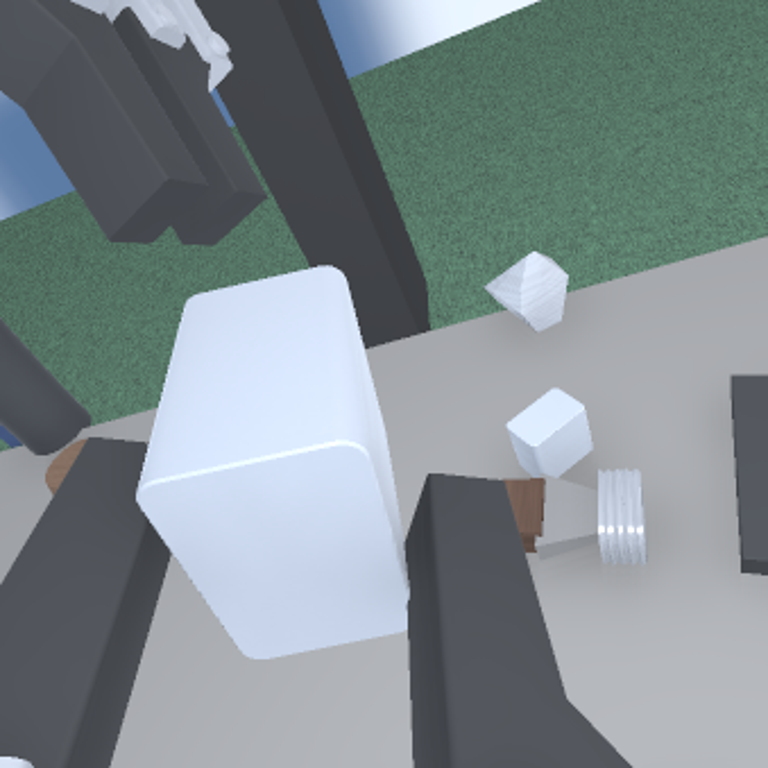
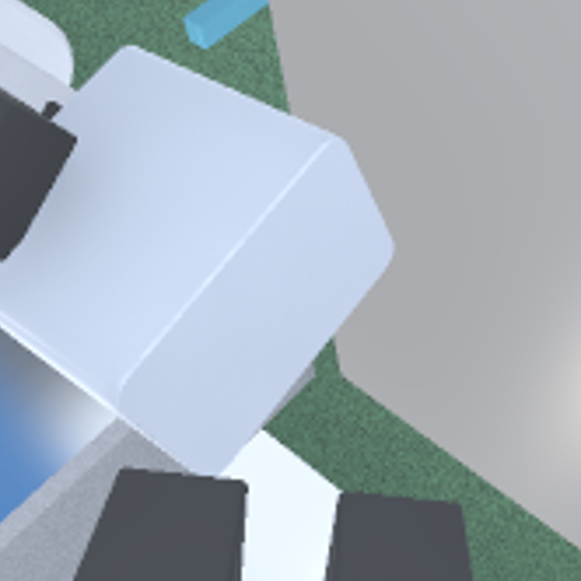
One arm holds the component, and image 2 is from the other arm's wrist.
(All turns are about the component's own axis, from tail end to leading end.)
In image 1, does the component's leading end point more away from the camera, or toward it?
Away
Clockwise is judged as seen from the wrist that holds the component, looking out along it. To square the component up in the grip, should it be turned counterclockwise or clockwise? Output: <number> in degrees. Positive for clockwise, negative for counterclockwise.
+20
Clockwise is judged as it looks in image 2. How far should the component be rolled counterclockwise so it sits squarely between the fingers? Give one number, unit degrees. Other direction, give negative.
+20
